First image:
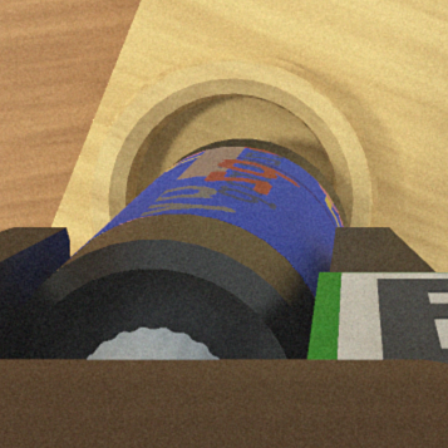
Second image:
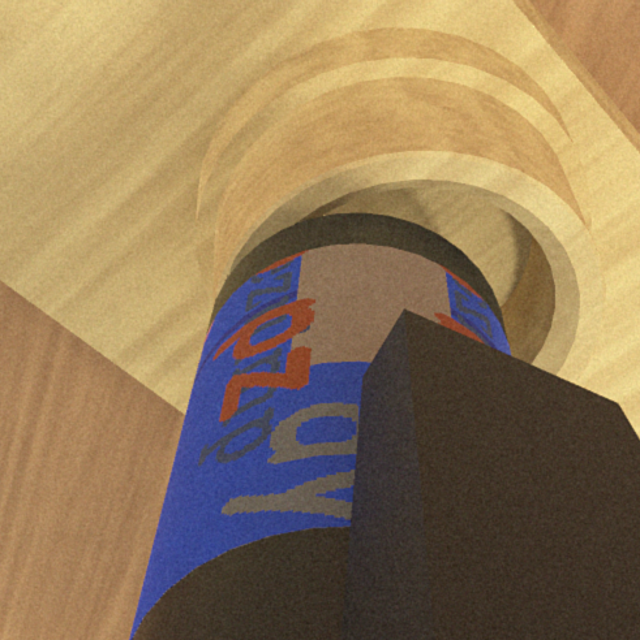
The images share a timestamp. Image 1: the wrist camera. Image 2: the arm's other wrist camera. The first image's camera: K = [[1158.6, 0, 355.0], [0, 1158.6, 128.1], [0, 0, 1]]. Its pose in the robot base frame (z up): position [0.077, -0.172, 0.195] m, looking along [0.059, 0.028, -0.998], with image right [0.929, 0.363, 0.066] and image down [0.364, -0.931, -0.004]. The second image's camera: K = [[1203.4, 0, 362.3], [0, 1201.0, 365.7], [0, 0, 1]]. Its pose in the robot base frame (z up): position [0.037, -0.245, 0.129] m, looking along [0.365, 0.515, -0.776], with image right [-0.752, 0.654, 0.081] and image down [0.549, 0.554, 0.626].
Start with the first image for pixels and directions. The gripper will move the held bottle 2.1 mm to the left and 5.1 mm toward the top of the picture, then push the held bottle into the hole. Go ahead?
No. Swing the held bottle's rear end 6° to the right and 9° toward the top of the picture, pivoting on its leading end. Then make that move, and slide it straight in.
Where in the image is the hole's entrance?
(231, 200)
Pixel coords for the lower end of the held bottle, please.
(246, 239)
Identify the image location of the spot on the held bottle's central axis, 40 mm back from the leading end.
(194, 333)
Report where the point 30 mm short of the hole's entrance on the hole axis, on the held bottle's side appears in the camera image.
(220, 215)
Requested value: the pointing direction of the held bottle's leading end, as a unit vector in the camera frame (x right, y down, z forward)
[0.04, -0.14, 0.99]
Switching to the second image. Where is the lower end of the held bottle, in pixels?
(356, 340)
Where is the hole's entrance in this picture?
(411, 328)
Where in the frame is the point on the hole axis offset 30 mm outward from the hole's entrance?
(454, 557)
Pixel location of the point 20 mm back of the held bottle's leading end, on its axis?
(354, 458)
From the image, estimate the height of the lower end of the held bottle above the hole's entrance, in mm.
2.3 mm
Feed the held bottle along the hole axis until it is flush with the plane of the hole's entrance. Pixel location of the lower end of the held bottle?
(355, 326)
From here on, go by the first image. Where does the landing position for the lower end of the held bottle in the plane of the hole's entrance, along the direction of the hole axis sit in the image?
(246, 237)
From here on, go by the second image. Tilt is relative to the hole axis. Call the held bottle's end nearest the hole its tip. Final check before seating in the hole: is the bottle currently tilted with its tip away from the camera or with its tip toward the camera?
It is tilted with its tip 10° away from the camera.
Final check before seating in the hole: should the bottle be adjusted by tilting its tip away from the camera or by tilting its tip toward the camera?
It should be adjusted by tilting its tip 10° toward the camera.
